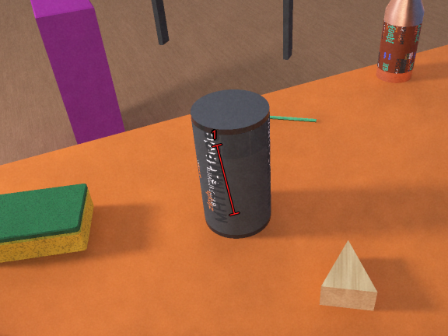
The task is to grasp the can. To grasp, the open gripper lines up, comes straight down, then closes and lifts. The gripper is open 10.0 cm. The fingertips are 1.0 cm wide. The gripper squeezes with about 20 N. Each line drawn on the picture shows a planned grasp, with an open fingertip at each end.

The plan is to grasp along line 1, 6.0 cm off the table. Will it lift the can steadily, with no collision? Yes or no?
Yes
